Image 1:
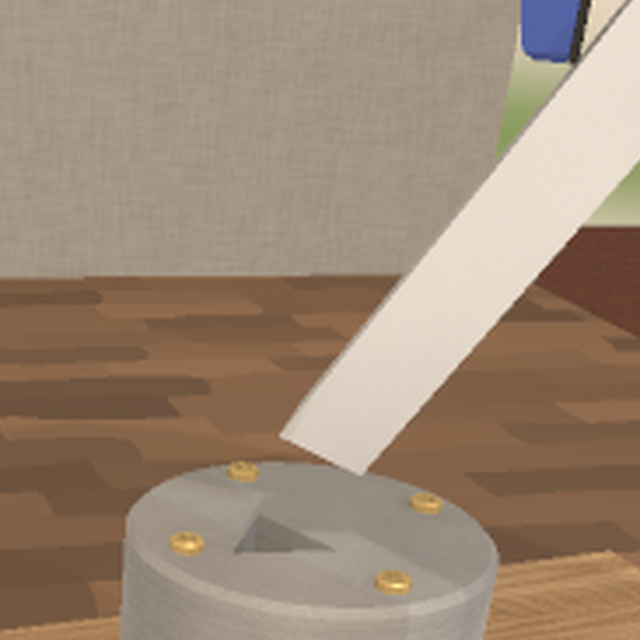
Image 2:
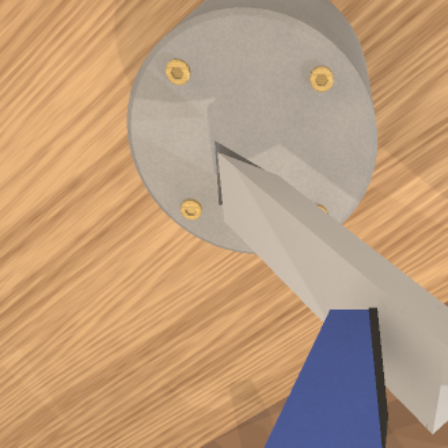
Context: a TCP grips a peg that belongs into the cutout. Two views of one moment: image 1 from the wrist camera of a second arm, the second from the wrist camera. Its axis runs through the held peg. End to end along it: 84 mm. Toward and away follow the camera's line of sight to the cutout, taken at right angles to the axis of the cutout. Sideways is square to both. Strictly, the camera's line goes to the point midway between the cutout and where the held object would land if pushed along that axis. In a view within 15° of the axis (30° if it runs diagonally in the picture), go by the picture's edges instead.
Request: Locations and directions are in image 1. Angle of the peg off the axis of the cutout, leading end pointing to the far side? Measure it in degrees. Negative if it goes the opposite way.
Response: 6
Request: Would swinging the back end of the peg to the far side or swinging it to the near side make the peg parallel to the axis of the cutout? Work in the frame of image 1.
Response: far side
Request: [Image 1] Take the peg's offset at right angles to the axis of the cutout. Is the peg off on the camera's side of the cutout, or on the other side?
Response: the other side
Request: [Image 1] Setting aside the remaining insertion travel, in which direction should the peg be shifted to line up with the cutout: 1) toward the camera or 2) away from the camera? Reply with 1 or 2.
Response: 1
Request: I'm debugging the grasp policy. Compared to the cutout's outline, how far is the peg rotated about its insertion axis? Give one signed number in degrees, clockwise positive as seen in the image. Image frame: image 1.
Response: -2°
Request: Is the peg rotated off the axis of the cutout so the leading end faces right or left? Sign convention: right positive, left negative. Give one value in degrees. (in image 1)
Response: -31
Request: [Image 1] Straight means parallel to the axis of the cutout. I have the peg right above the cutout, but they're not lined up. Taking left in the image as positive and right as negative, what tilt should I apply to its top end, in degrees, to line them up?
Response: 31°
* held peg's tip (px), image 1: (313, 438)
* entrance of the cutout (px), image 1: (275, 538)
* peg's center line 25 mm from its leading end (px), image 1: (410, 322)
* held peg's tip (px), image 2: (240, 183)
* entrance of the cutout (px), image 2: (236, 175)
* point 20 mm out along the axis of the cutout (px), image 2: (226, 206)
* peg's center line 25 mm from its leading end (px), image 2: (287, 224)
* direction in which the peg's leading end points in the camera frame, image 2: [-0.52, -0.52, 0.68]
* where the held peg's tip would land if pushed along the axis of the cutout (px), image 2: (248, 158)
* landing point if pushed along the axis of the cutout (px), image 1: (301, 531)
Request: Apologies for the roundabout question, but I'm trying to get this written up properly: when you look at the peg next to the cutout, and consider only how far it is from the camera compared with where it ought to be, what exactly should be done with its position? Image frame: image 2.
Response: Move it farther from the camera
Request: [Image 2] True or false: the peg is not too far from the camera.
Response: True
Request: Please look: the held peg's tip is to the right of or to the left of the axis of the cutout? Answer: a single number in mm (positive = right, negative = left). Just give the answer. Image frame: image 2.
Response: 1.6
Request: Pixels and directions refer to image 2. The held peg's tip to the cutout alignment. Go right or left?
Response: left
